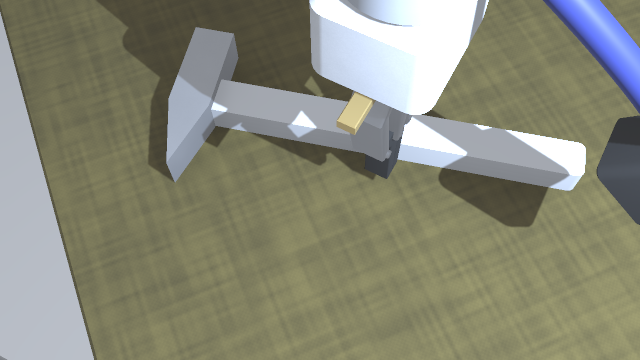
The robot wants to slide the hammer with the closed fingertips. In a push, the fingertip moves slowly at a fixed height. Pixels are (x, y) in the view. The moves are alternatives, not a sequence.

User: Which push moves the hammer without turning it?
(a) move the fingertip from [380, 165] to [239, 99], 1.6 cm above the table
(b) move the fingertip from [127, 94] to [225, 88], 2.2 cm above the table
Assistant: (b)

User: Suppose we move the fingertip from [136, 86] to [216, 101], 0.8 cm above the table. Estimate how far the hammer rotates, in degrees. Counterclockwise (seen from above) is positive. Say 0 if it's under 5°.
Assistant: 0

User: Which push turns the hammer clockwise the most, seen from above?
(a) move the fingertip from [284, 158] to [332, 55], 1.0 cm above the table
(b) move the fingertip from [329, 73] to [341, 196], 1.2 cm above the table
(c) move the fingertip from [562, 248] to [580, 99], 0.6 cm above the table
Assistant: (b)
